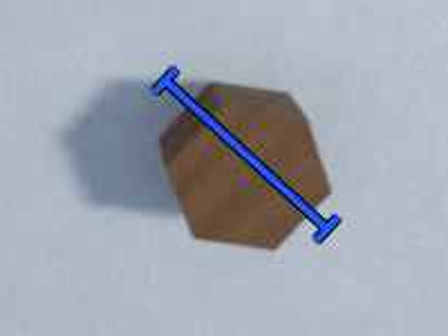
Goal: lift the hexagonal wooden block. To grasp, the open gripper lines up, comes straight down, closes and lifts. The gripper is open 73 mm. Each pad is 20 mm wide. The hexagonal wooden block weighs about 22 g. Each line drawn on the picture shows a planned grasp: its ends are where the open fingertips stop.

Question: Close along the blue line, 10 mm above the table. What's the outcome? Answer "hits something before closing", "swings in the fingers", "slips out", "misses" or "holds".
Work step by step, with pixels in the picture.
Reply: Open fingertips: (165, 80) and (326, 228)
Way in: clear.
The fingers overlap it by 11 mm from their tips.
Width at the pads: 45 mm
Once gripped, the pads press on it head-on.
Weight: about 22 g
Center of mass: (242, 164), 3 mm horizontally from the middle of where it's gripped
The pads can hold that.
Answer: holds
